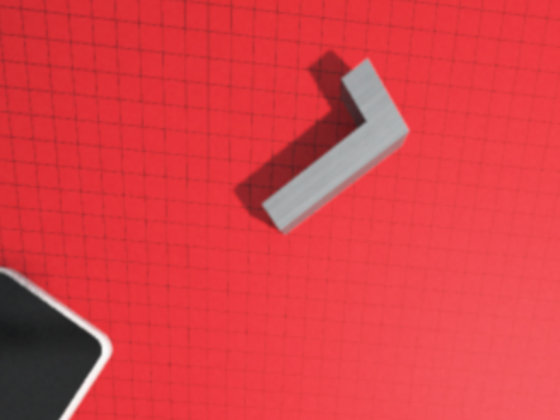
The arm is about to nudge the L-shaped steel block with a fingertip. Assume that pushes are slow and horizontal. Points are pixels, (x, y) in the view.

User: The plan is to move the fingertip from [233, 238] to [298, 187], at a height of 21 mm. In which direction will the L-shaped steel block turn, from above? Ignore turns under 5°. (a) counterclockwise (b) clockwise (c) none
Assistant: c
